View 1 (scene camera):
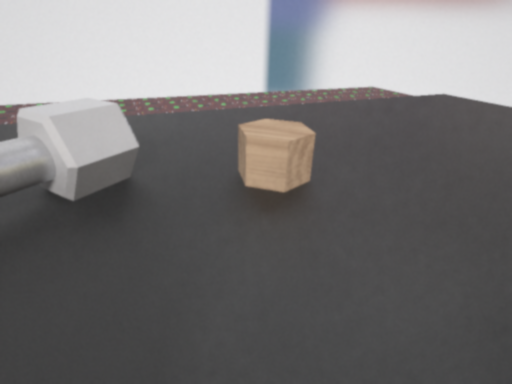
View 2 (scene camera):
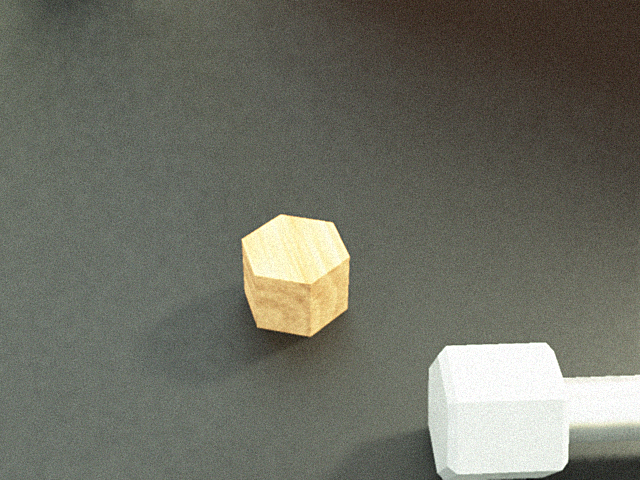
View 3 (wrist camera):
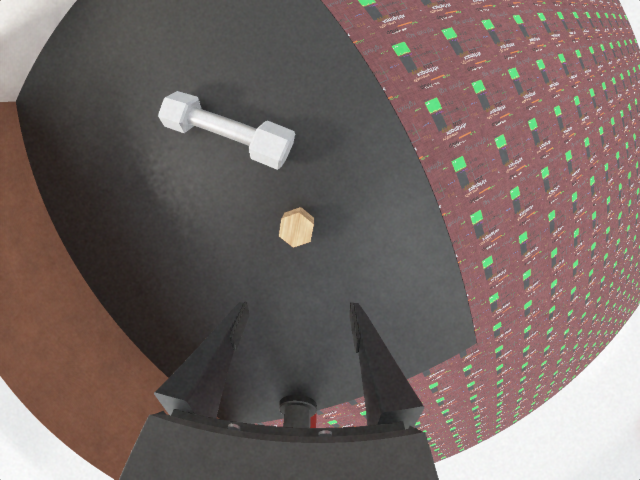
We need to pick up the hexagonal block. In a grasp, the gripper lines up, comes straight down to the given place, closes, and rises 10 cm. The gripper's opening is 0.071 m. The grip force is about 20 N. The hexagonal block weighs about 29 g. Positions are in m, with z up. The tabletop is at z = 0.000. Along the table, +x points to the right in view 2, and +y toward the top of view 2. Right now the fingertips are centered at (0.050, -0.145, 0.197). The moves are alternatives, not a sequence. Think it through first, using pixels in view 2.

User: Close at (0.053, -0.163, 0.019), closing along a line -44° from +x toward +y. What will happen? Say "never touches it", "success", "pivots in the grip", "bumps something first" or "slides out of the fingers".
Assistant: Open fingertips: (210, 265) and (326, 346)
Their height above the table: 0.019 m
Way in: clear.
The fingers overlap it by 0.012 m from their tips.
They meet a corner or a slope.
That's too steep for friction to hold.
Answer: slides out of the fingers

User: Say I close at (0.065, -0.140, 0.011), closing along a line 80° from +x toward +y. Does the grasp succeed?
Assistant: Open fingertips: (279, 337) and (309, 231)
Their height above the table: 0.011 m
Way in: clear.
The fingers overlap it by 0.020 m from their tips.
Width at the pads: 0.042 m
Once gripped, the pads press on it head-on.
Weight: about 29 g
Center of mass: (295, 274), 0.001 m horizontally from the middle of where it's gripped
The pads can hold that.
Answer: Yes
